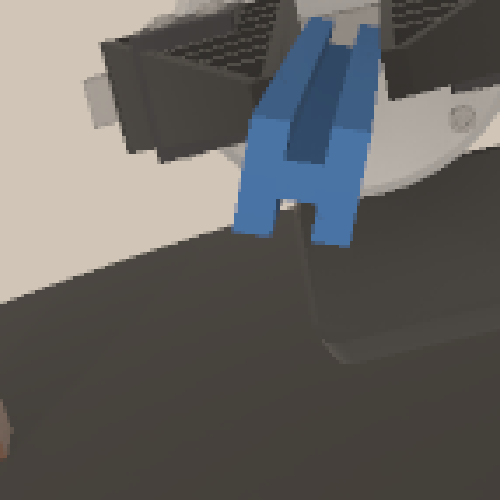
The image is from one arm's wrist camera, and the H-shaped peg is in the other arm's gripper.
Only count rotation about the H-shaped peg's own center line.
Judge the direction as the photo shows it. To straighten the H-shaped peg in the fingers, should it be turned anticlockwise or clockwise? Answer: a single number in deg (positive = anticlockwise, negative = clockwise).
22.1
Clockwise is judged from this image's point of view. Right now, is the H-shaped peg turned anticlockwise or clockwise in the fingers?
clockwise
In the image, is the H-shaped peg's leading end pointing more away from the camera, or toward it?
toward
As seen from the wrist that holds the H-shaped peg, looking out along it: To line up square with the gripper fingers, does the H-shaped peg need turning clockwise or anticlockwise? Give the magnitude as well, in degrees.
clockwise, 22.1 degrees
